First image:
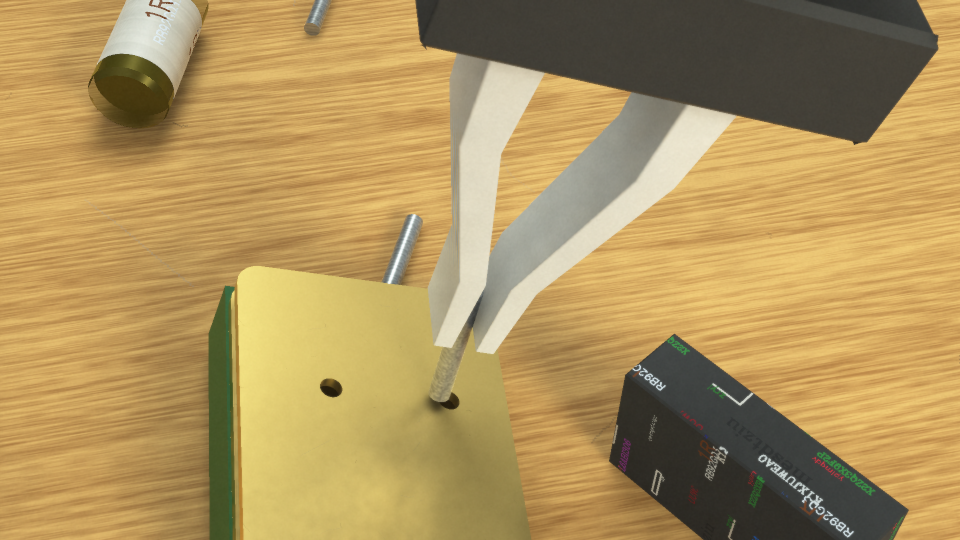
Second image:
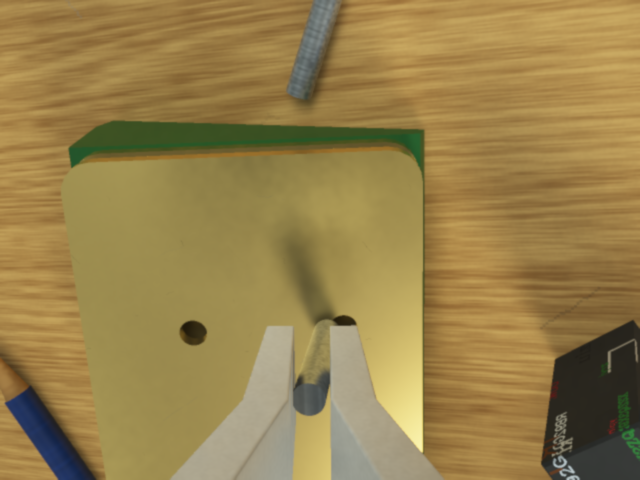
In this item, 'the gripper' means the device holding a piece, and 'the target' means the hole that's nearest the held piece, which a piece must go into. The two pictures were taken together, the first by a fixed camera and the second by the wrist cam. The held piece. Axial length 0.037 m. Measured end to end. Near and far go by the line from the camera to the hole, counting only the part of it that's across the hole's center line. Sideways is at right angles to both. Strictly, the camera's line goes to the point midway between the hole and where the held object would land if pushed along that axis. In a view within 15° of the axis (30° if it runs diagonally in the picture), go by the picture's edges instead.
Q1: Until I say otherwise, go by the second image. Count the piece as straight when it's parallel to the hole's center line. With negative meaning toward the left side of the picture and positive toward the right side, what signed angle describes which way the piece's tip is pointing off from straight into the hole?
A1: +4.8°

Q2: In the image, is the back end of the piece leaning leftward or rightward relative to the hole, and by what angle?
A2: Leftward, 4.8°

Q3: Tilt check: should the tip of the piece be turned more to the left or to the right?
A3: left

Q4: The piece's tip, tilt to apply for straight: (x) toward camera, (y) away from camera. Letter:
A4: x

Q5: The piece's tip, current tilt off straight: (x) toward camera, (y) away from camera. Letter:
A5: y

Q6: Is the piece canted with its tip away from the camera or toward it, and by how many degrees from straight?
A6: Tip away from the camera, 9.0°

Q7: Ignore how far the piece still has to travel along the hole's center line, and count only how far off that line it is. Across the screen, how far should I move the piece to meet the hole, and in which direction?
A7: 3.6 mm to the right
